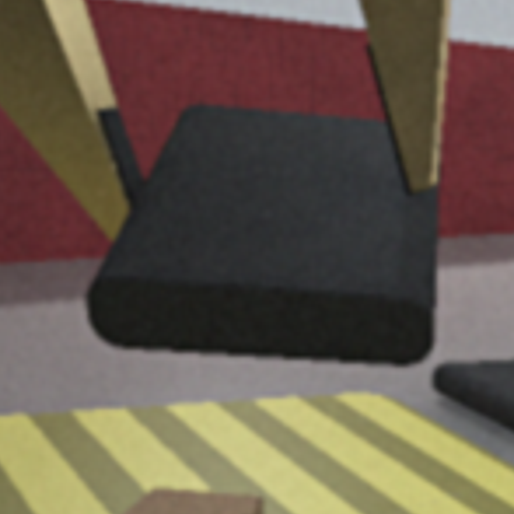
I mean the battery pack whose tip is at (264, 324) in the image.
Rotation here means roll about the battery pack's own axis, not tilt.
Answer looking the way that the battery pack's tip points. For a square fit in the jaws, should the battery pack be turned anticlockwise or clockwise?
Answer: Clockwise
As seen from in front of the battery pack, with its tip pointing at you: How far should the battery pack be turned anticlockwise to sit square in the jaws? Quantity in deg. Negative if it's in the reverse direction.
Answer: 18
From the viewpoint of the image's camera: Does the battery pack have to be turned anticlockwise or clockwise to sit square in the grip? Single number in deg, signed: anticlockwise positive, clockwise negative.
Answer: 18
